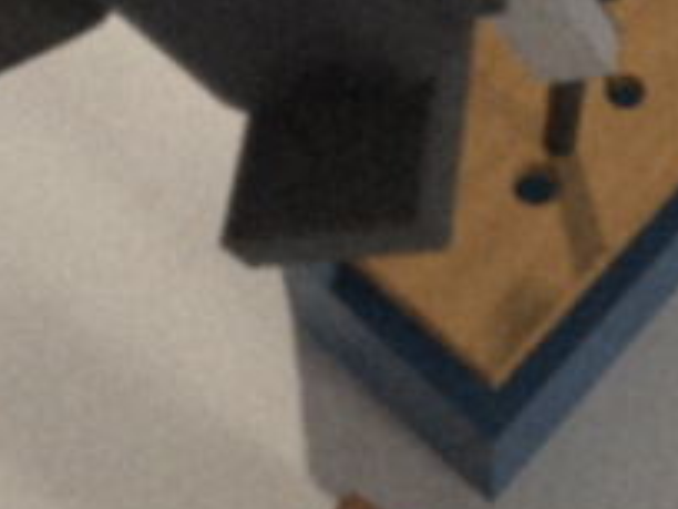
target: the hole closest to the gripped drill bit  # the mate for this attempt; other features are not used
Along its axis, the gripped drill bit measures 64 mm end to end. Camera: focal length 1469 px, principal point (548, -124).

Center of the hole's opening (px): (534, 182)
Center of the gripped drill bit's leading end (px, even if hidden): (559, 144)
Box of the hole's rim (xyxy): [510, 160, 559, 204]
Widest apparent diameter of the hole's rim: 48 px
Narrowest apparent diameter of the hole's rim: 44 px
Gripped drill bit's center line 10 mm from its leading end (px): (563, 111)
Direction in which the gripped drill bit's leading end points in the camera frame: [-0.06, 0.59, 0.81]
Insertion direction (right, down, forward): [-0.04, 0.63, 0.77]
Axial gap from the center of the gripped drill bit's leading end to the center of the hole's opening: 0.3 mm
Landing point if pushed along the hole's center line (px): (558, 144)
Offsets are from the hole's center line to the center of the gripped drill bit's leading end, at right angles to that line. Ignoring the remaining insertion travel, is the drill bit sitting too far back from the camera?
Yes.
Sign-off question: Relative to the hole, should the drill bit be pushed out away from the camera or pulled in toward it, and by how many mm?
In toward the camera, 6.3 mm
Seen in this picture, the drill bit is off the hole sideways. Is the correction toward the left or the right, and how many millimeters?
Toward the left, 3.0 mm
